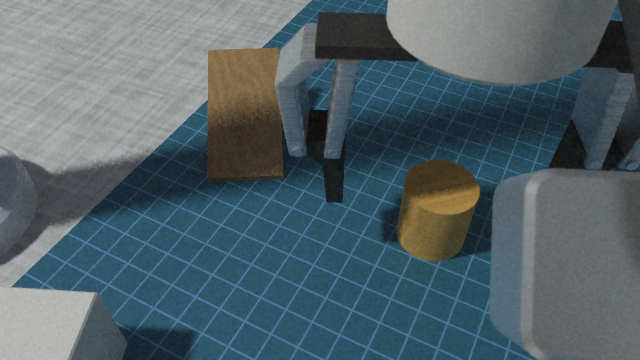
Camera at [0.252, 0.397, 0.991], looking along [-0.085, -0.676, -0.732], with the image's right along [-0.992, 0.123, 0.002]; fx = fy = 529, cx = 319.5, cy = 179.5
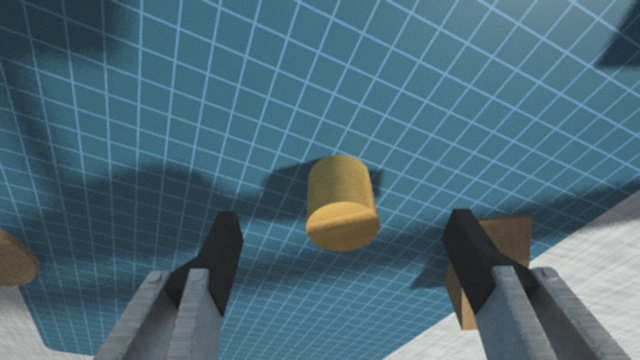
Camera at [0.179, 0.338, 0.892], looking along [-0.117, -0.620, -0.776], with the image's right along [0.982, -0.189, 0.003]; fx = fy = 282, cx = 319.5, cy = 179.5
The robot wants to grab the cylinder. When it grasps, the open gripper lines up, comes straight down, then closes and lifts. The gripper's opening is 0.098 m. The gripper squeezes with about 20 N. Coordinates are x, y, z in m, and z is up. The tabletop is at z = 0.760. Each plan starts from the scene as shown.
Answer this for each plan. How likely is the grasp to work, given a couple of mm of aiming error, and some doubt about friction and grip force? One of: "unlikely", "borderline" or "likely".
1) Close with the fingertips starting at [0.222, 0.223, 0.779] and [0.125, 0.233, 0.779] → likely
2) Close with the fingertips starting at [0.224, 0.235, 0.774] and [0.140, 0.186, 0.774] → unlikely
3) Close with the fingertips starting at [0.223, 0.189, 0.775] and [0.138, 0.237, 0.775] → likely
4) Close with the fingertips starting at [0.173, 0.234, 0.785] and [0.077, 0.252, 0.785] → unlikely
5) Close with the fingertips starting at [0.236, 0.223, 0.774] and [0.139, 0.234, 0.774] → likely
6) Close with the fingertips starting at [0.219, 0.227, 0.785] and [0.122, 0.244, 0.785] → likely
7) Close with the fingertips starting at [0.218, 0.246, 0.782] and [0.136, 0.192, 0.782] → likely
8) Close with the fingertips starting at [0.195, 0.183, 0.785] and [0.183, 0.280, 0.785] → borderline
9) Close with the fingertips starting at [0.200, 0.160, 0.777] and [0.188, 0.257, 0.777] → unlikely
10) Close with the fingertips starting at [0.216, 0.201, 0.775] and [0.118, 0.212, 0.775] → unlikely
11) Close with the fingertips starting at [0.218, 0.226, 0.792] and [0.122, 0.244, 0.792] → likely
